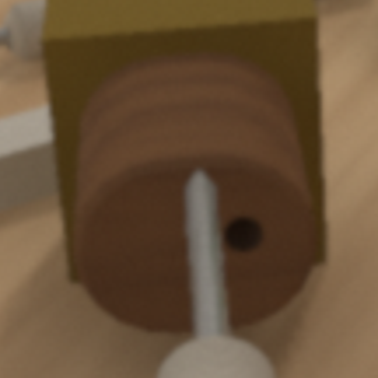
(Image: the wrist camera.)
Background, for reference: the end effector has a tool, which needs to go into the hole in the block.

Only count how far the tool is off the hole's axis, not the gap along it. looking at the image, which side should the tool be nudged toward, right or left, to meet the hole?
right

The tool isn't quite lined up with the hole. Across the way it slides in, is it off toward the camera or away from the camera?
toward
